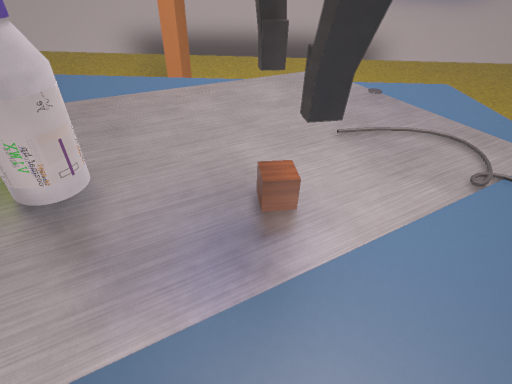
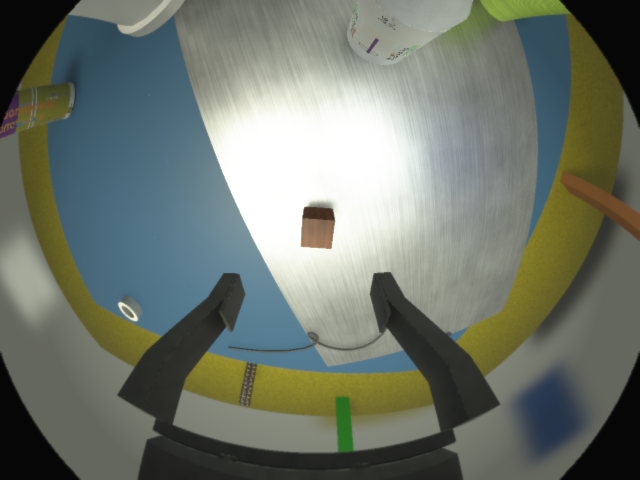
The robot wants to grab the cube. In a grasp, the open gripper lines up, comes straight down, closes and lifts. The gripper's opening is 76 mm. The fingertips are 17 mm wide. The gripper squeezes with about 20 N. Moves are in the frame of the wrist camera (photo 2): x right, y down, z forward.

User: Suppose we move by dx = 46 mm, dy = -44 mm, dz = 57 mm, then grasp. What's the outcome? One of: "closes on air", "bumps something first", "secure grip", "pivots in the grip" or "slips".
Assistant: bumps something first

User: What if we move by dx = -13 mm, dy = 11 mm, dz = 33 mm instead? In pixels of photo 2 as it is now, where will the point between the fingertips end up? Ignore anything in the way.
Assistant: [291, 290]

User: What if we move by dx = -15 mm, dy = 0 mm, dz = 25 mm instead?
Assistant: [286, 277]

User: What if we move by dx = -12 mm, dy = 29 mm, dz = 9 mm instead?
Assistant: [288, 325]

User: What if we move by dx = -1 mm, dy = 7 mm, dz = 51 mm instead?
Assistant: [308, 280]
